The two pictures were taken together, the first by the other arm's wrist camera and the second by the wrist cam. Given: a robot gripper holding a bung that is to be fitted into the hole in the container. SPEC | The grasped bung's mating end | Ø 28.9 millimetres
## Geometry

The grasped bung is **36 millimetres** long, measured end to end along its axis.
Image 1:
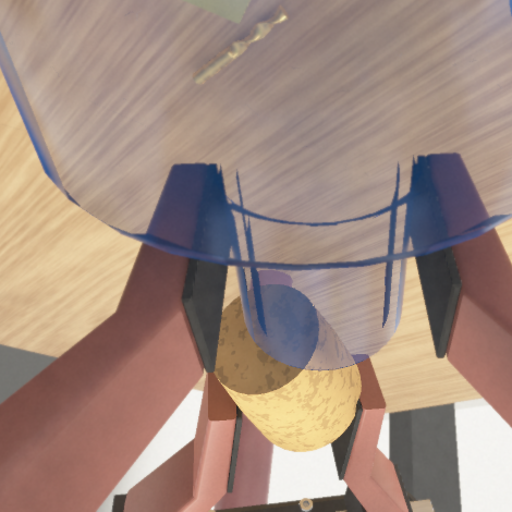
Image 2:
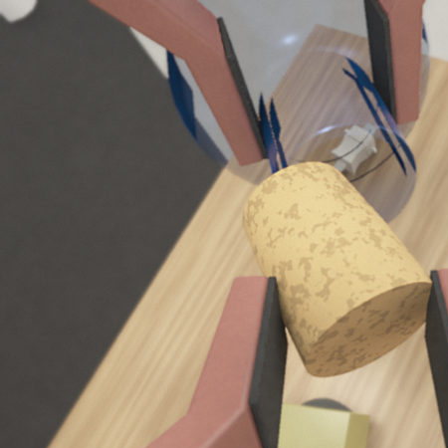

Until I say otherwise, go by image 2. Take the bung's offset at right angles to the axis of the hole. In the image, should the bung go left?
No

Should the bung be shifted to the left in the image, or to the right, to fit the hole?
It should be shifted to the right.

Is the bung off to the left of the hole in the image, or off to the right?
It's off to the left.

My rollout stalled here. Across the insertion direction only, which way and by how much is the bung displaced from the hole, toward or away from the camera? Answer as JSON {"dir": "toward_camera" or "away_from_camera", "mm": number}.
{"dir": "toward_camera", "mm": 4.4}

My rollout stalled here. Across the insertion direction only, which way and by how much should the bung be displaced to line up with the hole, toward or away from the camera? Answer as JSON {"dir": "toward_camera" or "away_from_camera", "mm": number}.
{"dir": "away_from_camera", "mm": 4.4}

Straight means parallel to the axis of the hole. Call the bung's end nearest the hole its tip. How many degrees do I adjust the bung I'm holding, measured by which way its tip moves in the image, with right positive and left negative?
12°

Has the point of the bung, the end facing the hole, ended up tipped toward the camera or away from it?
Toward the camera

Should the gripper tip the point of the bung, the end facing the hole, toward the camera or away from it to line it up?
Away from it
